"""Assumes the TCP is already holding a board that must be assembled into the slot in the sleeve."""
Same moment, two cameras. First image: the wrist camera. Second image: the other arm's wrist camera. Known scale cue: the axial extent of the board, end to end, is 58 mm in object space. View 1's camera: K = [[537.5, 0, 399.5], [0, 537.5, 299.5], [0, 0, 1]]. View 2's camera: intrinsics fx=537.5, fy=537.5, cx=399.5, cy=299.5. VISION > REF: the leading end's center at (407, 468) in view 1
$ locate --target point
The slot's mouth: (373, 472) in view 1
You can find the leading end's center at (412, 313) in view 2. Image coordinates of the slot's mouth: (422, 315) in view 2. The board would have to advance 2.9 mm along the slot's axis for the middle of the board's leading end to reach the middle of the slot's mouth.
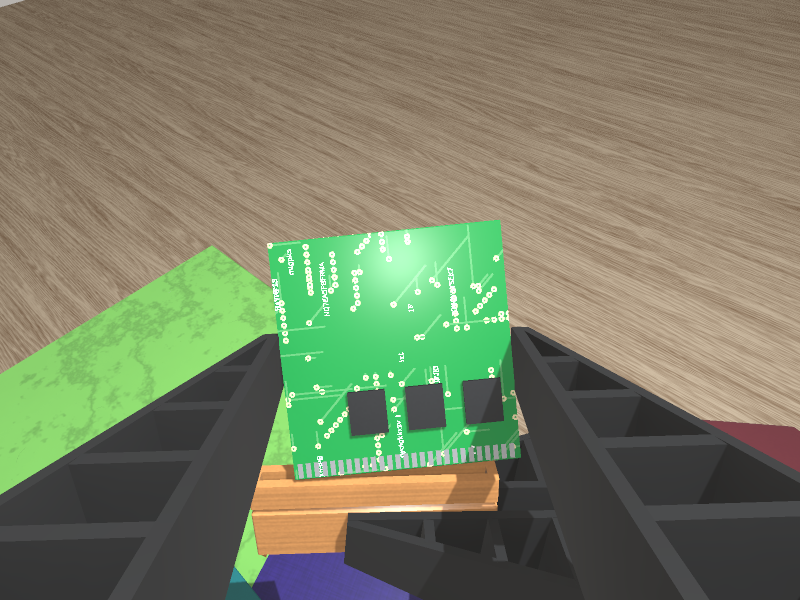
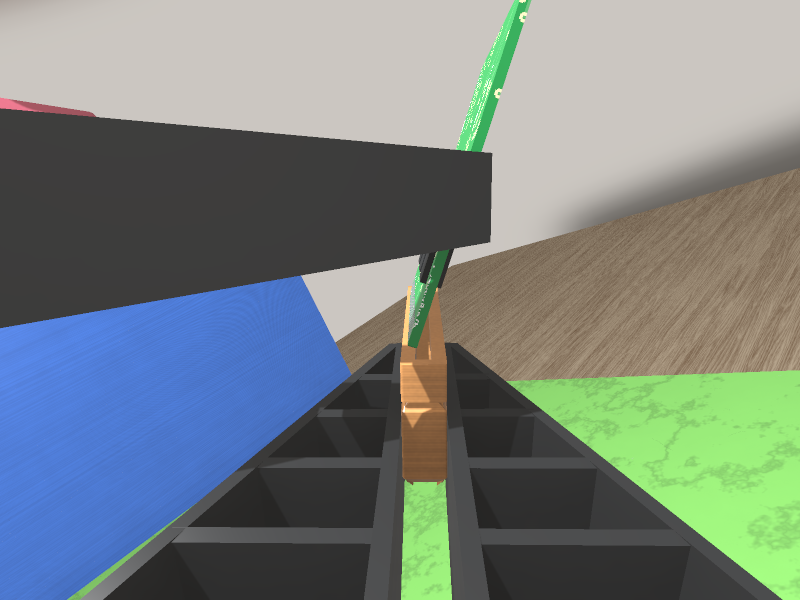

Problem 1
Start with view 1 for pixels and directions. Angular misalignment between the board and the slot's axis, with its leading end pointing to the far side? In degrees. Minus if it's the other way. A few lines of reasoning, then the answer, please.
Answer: If it were straight, the board would be seen about 50° from end-on
It's seen about 69° from end-on
Its rear end leans 69 - 50 = 19° to the far side, so its leading end points to the near side
Answer: -19

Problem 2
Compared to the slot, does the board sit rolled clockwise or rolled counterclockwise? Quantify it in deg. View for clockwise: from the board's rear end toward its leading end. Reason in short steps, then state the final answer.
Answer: Across its leading end, its midline runs from (299, 478) to (517, 457)
Matched to the slot, that would run from (299, 478) to (517, 457)
So it's rolled about 0°
Answer: 0°

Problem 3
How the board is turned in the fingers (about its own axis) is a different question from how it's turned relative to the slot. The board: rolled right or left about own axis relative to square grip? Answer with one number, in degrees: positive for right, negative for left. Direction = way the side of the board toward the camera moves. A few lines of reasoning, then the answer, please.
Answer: Across its leading end, its midline runs from (299, 478) to (517, 457)
Square in the fingers, that would run from (298, 479) to (516, 456)
So it's rolled about 1° left
Answer: -1

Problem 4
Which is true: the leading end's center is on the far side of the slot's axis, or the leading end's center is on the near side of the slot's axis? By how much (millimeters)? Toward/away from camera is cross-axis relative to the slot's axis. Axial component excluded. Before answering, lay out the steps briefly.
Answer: View 1: leading end at (407, 468), slot at (373, 472)
View 2: leading end at (412, 313), slot at (422, 315)
Let g be the gap along the axis, d the offset away from view 1's camera, and s the offset to the right in view 1
s ≈ 8.6 mm
In view 1 it looks 0.5 mm out along the axis: 0.76 g + 0.65 d - 0.03 s = 0.5
In view 2 it looks -2.2 mm across the axis (right is positive): 1.0 d + 0.02 s = -2.2
Solving: g = 3.0 mm, d = -2.4 mm
Answer: near side, 2.4 mm

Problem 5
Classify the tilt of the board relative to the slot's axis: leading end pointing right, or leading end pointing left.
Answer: right

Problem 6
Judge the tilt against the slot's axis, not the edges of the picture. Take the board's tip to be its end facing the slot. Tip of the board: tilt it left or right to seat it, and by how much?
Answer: Left by 4°

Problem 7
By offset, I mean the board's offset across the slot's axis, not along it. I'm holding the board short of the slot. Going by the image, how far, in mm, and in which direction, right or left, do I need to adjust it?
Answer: 8.6 mm, left

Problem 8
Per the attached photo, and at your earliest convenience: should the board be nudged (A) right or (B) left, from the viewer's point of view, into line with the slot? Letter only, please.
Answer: B

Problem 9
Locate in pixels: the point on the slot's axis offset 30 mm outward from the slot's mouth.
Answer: (368, 368)

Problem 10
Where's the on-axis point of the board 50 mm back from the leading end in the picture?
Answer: (387, 265)

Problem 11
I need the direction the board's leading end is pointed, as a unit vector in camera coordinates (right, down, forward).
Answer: [0.10, 0.99, 0.07]

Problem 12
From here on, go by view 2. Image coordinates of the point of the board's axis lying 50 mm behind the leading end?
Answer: (490, 74)

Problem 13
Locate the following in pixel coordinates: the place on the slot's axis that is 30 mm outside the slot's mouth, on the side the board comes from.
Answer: (421, 180)

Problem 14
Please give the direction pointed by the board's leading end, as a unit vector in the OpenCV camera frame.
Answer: [-0.30, 0.94, 0.17]

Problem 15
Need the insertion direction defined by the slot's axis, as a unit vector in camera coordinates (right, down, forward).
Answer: [0.02, 0.97, 0.24]

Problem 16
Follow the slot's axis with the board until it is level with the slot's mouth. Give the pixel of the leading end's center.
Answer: (412, 326)

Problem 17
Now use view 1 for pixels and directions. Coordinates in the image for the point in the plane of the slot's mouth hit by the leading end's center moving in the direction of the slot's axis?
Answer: (408, 477)

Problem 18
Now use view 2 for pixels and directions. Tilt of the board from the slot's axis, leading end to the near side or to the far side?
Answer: near side
